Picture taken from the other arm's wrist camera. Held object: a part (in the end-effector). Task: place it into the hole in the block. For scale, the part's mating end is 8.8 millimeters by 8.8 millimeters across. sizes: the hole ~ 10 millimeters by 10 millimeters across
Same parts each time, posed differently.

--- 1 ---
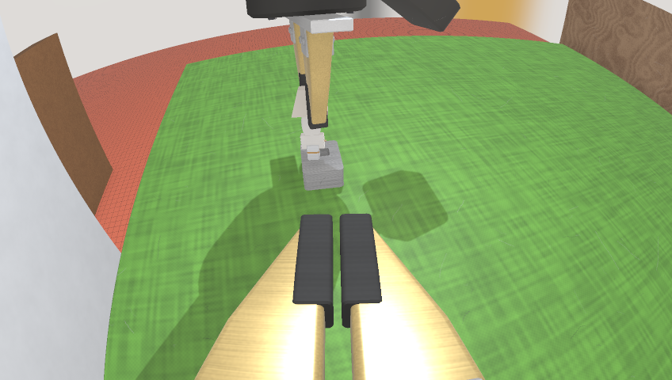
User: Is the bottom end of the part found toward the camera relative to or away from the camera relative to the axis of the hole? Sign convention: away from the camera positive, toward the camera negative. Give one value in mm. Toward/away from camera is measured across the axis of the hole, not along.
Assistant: -7.7
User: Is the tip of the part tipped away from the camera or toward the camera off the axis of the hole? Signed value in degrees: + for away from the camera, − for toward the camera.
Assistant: -7
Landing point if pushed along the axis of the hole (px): [314, 158]
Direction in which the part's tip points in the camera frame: [0.04, 0.81, 0.59]

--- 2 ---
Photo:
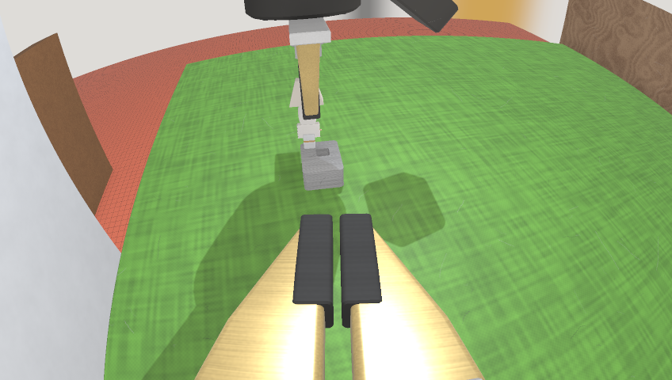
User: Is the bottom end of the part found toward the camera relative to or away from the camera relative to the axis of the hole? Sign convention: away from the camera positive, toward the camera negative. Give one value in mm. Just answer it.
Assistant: 6.5
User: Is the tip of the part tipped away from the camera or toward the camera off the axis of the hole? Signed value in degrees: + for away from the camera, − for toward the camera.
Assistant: -8
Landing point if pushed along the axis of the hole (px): [309, 148]
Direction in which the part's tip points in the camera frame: [0.03, 0.82, 0.57]

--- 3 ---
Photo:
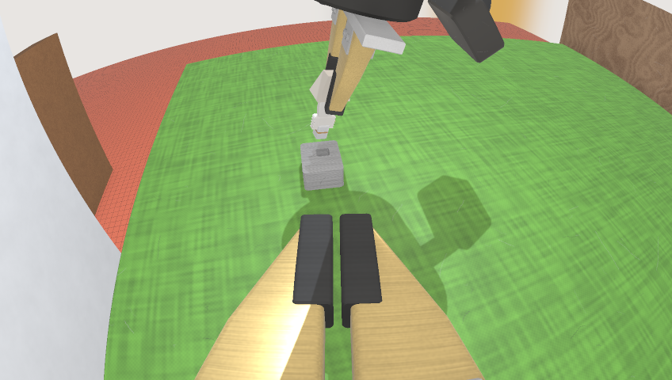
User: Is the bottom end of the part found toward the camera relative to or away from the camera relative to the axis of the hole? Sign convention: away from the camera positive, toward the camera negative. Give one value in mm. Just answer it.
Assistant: 6.5
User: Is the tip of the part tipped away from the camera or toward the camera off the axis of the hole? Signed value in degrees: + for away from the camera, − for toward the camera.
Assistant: 5
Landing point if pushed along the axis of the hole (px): [320, 147]
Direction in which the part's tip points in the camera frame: [-0.22, 0.67, 0.71]

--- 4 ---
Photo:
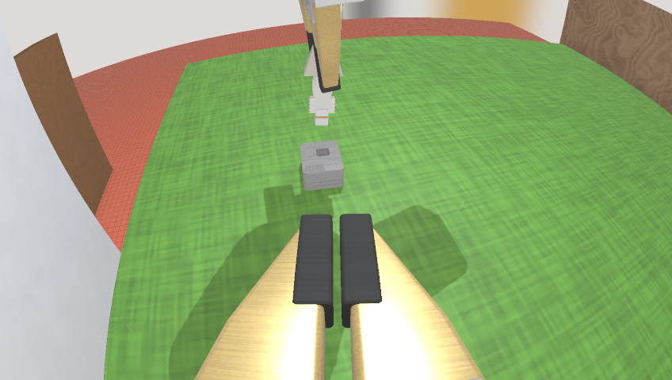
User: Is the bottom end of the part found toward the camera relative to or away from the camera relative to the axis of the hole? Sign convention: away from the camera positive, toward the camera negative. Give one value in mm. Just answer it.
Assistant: -8.3
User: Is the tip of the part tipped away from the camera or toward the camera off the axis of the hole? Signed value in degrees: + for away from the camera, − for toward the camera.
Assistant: -6
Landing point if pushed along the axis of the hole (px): [323, 158]
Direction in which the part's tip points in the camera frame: [-0.05, 0.81, 0.59]

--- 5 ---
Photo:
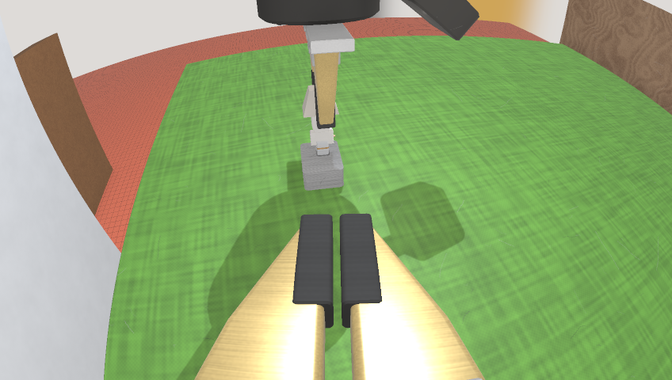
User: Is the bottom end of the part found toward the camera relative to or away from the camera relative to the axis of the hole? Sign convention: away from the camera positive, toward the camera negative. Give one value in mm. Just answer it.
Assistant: 0.0
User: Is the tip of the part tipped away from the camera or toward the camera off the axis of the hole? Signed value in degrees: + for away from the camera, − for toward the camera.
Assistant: 0
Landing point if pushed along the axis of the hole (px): [322, 152]
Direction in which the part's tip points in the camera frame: [0.02, 0.73, 0.68]

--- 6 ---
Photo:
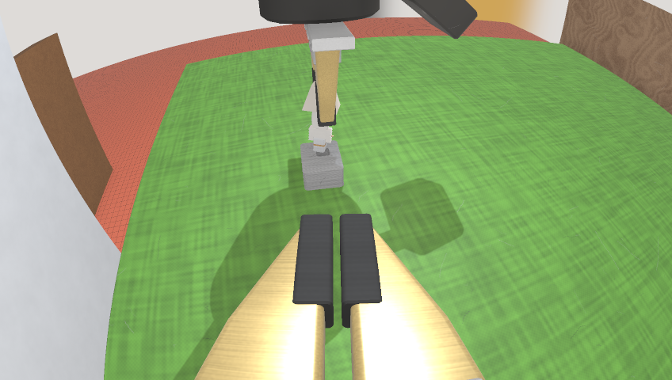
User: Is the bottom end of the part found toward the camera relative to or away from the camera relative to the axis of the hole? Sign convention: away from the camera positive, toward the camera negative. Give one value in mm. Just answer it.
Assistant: 3.5
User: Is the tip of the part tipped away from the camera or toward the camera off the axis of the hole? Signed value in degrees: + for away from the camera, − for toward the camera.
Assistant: -1
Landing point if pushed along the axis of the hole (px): [319, 149]
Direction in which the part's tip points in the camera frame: [-0.06, 0.75, 0.66]

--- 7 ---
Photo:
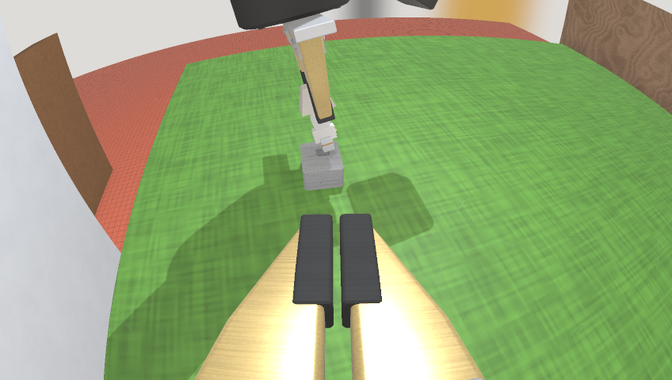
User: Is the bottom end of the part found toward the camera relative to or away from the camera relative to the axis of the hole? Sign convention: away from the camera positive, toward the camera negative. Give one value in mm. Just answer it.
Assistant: 2.5
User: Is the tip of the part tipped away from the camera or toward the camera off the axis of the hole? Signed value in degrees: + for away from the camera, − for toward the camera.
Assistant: -3
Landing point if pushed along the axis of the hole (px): [328, 149]
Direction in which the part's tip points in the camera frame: [0.21, 0.74, 0.64]

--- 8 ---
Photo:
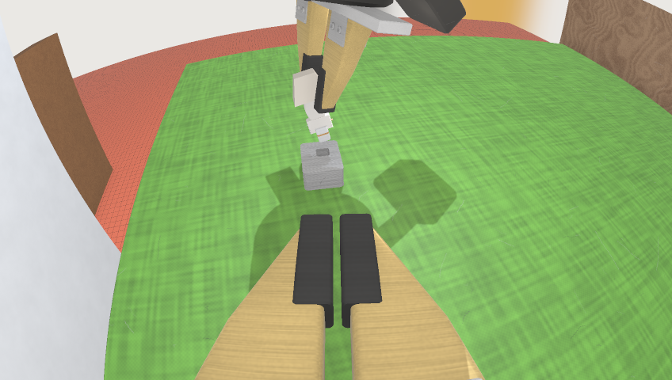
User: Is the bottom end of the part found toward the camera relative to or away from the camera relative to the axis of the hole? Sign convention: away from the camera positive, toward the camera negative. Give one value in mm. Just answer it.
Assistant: 0.0
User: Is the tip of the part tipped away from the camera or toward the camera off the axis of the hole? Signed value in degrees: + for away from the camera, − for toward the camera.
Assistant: 0
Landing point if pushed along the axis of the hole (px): [325, 152]
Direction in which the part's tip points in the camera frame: [0.23, 0.70, 0.67]
